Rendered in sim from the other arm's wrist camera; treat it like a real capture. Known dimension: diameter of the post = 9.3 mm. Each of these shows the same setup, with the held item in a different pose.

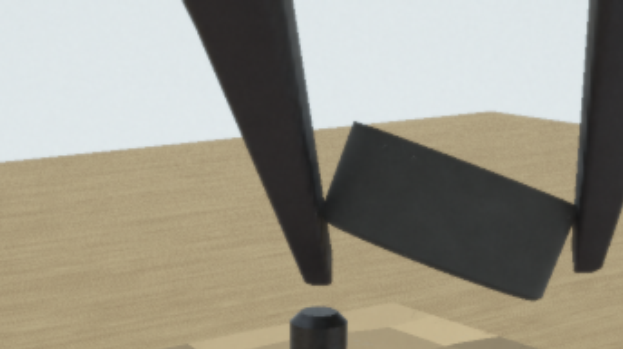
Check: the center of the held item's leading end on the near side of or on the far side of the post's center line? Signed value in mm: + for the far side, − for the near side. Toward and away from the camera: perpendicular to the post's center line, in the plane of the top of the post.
3.6
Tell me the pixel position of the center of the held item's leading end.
(429, 259)
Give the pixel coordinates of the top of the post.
(318, 311)
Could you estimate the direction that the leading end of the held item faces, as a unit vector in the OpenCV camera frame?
[-0.35, 0.91, 0.25]

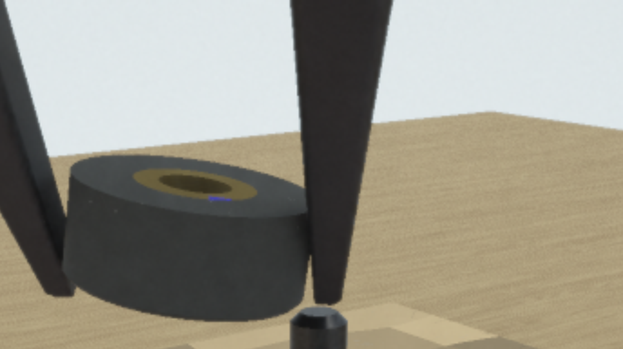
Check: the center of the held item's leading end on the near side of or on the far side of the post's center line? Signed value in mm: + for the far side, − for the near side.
-2.0
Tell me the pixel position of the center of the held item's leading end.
(183, 284)
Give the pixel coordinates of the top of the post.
(318, 311)
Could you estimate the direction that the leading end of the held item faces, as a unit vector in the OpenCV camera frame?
[-0.15, 0.90, 0.41]
